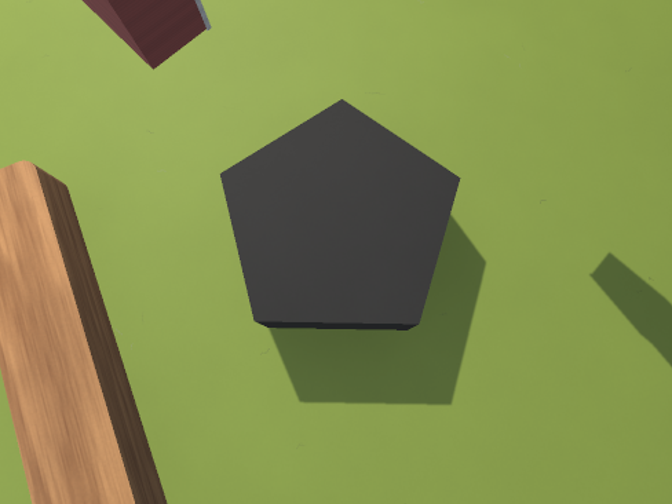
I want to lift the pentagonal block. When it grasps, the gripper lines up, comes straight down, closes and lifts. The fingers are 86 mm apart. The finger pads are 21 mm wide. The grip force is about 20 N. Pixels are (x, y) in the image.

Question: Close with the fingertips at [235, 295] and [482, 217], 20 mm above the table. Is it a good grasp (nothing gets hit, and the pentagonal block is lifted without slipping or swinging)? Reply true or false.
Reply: true
